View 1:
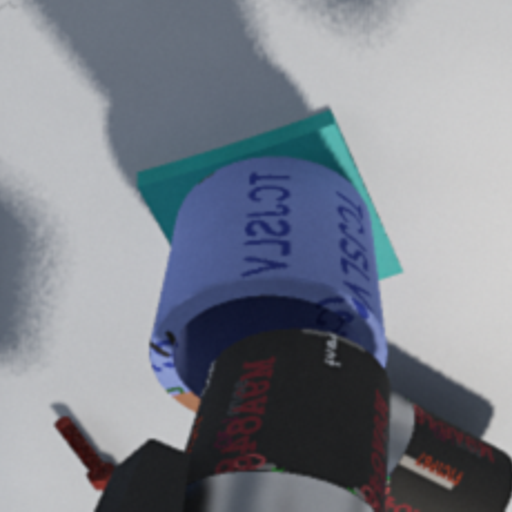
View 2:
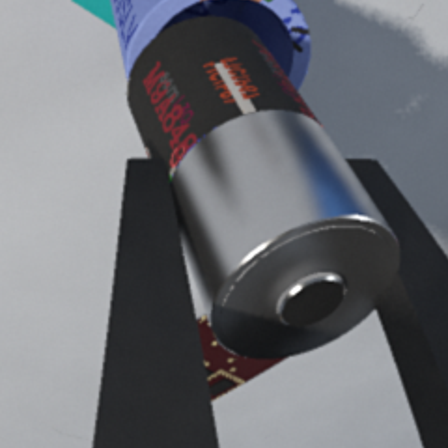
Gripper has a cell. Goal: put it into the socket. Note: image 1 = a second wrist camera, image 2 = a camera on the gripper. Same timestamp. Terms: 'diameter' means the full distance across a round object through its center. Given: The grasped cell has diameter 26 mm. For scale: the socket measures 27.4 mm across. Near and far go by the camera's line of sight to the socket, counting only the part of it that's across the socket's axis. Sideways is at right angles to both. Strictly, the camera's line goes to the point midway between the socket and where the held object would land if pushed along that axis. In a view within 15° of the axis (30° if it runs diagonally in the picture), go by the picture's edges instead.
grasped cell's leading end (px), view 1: (298, 390)
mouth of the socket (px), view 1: (267, 360)
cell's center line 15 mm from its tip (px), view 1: (285, 462)
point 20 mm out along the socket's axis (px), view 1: (261, 458)
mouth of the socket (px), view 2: (221, 64)
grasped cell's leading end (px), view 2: (198, 81)
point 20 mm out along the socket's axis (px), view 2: (247, 131)
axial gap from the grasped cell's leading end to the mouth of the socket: 5 mm
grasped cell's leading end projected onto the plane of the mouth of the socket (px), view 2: (193, 67)
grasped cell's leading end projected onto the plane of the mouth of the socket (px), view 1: (298, 369)
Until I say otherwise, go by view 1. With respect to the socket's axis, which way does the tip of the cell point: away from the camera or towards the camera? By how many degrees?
away, 2°
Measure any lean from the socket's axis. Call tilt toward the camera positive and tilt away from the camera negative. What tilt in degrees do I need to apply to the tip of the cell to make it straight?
+2°
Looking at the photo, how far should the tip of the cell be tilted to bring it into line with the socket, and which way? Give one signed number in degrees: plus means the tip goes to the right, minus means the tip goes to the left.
-6°
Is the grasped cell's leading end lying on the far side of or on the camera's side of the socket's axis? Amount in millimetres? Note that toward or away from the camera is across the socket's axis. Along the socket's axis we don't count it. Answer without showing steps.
far side, 2 mm
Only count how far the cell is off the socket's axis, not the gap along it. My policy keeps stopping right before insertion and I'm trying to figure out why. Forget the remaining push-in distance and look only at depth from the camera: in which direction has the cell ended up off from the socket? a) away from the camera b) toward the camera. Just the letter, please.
a
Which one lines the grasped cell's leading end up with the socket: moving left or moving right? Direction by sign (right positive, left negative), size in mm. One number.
-5
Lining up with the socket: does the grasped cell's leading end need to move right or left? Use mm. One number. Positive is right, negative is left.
-5
